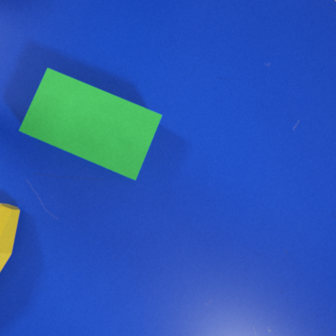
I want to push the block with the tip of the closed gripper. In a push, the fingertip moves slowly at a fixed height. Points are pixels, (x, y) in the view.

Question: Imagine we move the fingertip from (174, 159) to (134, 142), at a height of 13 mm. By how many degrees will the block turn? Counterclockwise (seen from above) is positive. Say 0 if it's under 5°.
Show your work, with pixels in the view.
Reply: In the view, it goes mostly left.
The center of mass is at (91, 125).
The push's line passes through the center of mass.
Pushing left, through the center of mass, slides it with almost no turn.
Answer: 0
